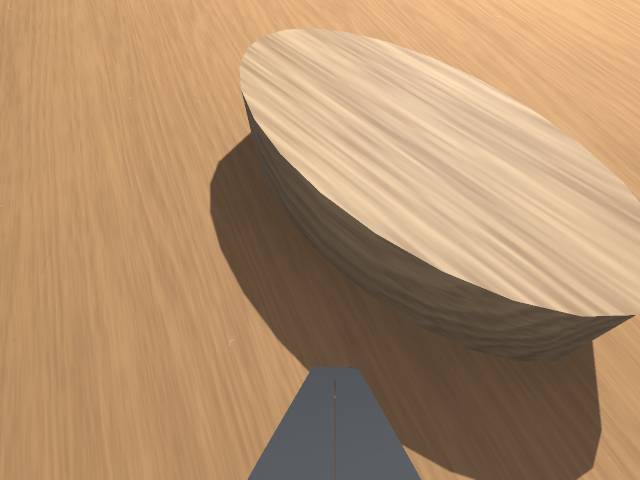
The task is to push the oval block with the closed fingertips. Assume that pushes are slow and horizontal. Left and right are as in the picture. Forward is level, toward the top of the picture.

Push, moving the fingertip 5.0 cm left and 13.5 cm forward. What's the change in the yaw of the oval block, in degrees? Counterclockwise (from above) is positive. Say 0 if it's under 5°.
0

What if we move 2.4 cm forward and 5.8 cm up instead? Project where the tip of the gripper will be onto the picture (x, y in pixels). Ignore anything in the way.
(333, 209)

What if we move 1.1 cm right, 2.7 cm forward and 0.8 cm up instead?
(364, 287)
